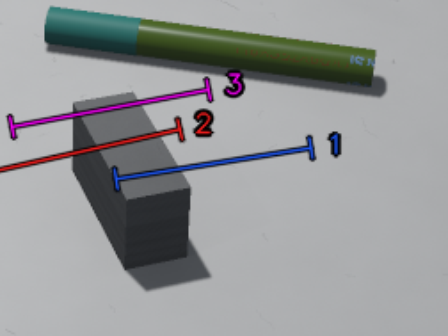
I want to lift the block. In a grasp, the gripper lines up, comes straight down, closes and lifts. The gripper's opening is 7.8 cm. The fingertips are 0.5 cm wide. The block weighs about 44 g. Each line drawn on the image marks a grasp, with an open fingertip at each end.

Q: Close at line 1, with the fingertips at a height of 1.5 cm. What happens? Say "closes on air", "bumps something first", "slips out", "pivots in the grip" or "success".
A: bumps something first
